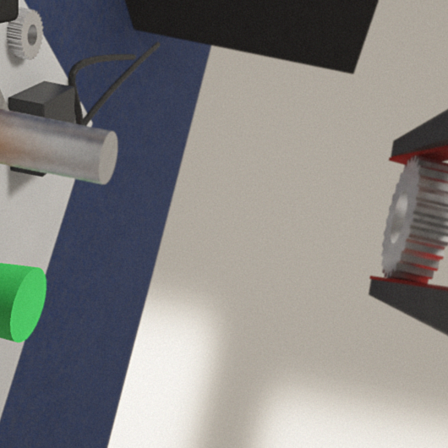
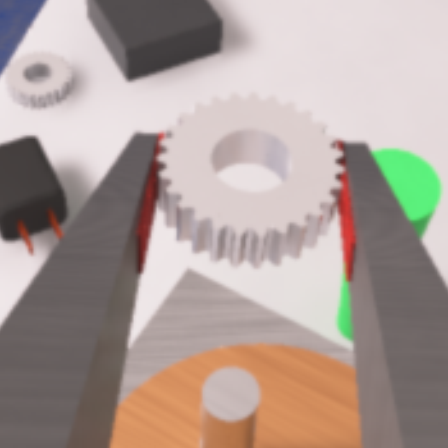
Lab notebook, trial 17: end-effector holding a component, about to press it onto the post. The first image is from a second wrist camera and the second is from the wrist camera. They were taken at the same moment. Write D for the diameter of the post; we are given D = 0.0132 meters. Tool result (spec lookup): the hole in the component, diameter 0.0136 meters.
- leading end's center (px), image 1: (398, 216)
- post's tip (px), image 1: (108, 158)
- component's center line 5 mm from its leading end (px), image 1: (418, 221)
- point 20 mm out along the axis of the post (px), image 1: (188, 174)
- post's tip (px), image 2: (231, 393)
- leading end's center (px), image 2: (247, 193)
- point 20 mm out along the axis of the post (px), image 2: (234, 350)
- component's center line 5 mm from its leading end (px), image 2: (250, 175)
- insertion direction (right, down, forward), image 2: [-0.10, 0.67, 0.74]
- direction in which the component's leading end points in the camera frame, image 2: [-0.12, 0.68, 0.73]
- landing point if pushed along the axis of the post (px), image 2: (231, 389)
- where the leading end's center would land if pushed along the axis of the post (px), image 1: (109, 159)

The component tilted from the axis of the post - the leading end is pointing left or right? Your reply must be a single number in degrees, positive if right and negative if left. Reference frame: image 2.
-1

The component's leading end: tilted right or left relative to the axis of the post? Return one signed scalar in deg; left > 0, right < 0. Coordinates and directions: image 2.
1

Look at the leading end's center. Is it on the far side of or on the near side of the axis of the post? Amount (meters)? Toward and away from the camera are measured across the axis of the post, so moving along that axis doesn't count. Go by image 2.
far side, 0.0010 m

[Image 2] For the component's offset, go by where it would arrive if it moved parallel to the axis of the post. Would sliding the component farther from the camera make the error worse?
Yes

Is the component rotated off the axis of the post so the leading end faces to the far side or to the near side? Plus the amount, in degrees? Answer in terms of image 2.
near side, 1°

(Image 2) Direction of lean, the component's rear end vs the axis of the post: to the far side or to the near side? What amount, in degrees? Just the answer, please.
far side, 1°

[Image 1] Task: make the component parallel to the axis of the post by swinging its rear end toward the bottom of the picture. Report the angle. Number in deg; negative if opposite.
-1
